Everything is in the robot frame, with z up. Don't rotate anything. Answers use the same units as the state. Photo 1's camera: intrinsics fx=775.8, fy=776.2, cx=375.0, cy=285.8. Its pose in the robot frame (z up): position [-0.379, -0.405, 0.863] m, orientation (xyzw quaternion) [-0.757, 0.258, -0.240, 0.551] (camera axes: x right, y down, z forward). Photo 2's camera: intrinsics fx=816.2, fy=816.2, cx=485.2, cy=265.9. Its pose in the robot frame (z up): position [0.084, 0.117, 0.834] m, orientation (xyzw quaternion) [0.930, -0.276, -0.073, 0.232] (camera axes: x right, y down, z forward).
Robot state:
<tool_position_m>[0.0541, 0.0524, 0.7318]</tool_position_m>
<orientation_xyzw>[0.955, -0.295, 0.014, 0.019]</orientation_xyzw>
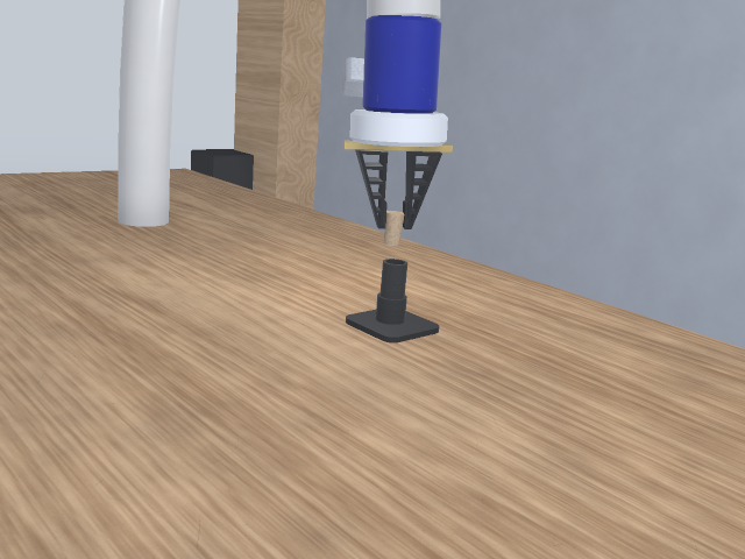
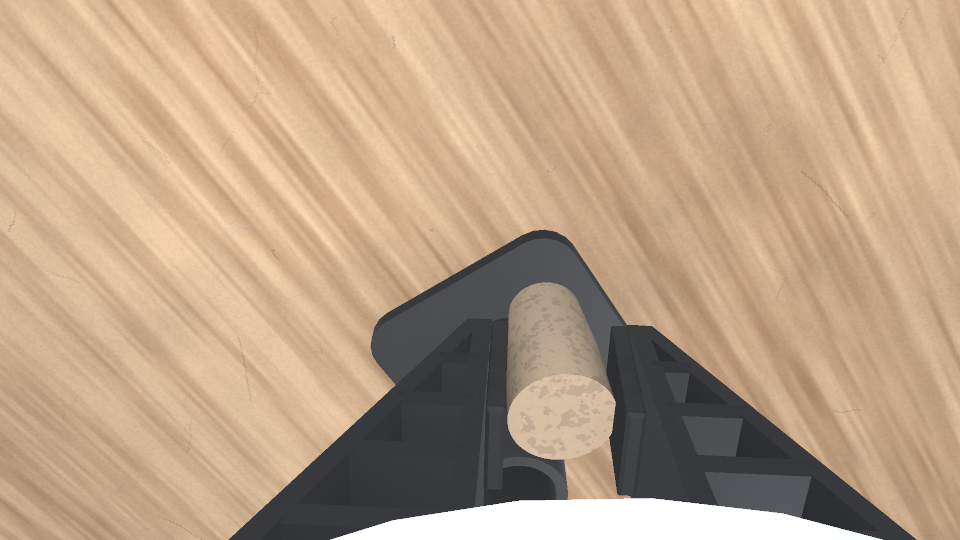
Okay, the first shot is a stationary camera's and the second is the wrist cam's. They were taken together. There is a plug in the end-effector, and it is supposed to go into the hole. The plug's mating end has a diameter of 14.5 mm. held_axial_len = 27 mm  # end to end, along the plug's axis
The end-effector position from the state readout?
[0.0541, 0.0524, 0.7318]
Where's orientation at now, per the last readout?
[0.955, -0.295, 0.014, 0.019]
